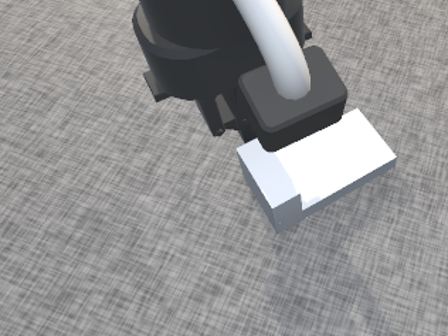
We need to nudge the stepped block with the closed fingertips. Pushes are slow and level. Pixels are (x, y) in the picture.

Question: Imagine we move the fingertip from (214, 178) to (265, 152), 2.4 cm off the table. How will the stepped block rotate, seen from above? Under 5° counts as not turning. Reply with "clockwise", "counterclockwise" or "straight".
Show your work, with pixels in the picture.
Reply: In the picture, it goes mostly right.
The center of mass is at (306, 170). Projected to the push's height, it's at (306, 160).
The push's line passes above the center of mass.
Pushing right, above the center of mass, turns it clockwise.
Answer: clockwise
